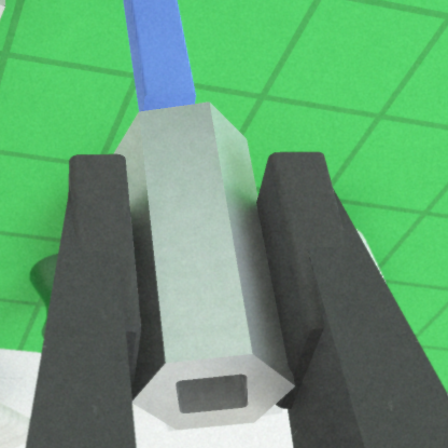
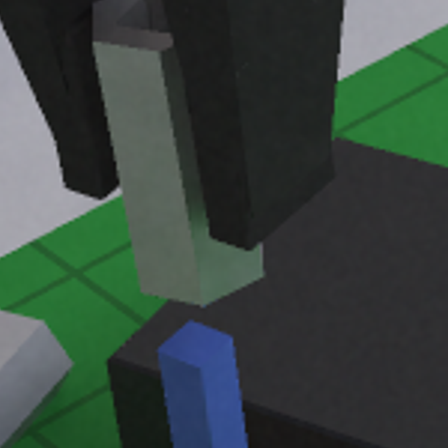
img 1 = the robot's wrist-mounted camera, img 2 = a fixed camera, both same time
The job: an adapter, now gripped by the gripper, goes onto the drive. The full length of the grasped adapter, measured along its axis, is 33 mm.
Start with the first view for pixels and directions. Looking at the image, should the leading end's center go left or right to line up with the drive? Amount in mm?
Left, 0.5 mm

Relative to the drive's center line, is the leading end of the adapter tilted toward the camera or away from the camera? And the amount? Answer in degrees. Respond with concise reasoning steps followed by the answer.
Leading end at (178,146)
30 mm back along its center line: (208,368)
If it were straight, that would be at (216,367)
The difference has a component of 0.6 px away from the camera
At about 5.15 px/mm, that's 0.6 / 5.15 = 0.1 mm
Its rear end leans asin(0.1 / 30) = 0° that way
=> 0°

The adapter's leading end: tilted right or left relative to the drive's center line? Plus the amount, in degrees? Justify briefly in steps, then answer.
Leading end at (178,146)
30 mm back along its center line: (208,368)
If it were straight, that would be at (216,367)
The difference has a component of 7.9 px left
At about 10.23 px/mm, that's 7.9 / 10.23 = 0.8 mm
Its rear end leans asin(0.8 / 30) = 2° that way, so its leading end points right
=> Right, 2°

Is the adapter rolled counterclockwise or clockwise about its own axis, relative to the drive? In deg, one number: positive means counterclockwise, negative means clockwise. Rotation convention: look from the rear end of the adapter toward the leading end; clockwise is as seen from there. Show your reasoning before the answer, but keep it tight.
Across its leading end, its midline runs from (115,154) to (241,137)
Matched to the drive, that would run from (115,146) to (241,145)
So it's rolled about 10° counterclockwise
=> 10

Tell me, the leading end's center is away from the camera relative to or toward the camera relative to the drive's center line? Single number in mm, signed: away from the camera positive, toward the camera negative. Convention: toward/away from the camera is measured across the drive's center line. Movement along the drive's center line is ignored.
-3.1
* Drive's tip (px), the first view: (168,112)
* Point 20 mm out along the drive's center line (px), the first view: (189,237)
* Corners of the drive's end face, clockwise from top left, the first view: (145,94), (196,93), (190,129), (141,131)
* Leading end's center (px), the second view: (201,266)
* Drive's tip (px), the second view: (194,343)
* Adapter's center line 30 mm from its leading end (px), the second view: (161,36)
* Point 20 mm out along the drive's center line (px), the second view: (173,199)
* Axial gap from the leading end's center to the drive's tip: 8.8 mm
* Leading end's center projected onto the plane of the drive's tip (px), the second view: (210,328)
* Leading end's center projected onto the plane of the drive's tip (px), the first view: (169,93)
